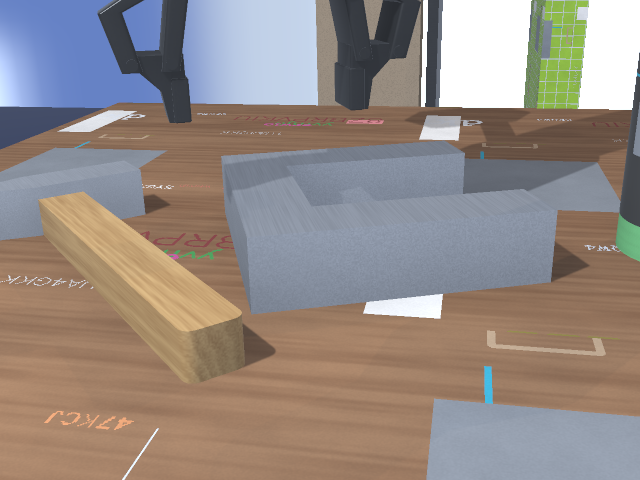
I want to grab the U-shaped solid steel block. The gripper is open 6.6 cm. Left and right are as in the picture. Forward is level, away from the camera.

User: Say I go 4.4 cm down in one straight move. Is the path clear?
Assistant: Yes.
